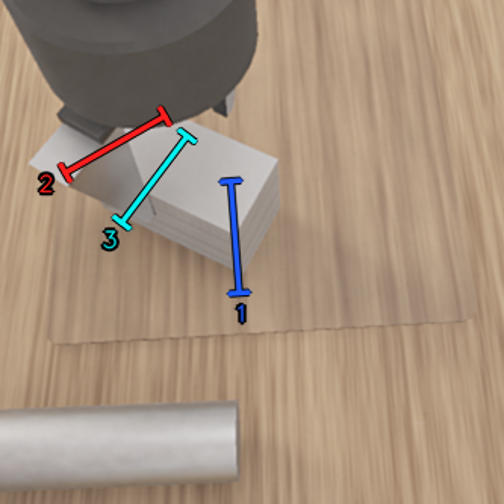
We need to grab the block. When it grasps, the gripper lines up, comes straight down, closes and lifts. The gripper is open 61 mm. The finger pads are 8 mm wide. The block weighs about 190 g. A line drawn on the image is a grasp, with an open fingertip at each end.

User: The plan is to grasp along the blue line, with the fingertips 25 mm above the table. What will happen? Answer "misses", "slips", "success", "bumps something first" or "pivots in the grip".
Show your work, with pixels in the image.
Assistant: Open fingertips: (230, 181) and (239, 293)
Way in: a finger hits the block at (217, 152).
Answer: bumps something first
